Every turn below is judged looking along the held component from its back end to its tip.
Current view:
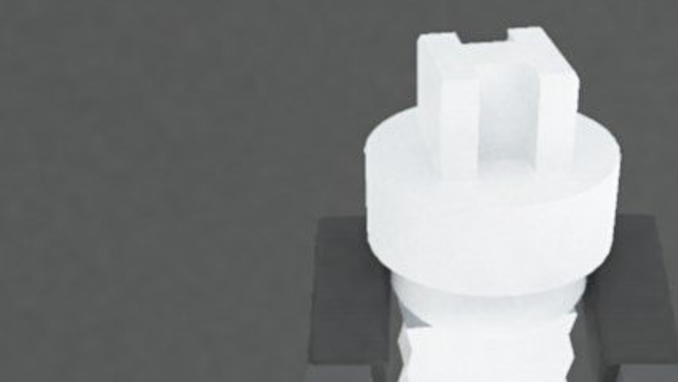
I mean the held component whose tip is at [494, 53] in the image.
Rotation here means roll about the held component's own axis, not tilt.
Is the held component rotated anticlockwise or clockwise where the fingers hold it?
clockwise
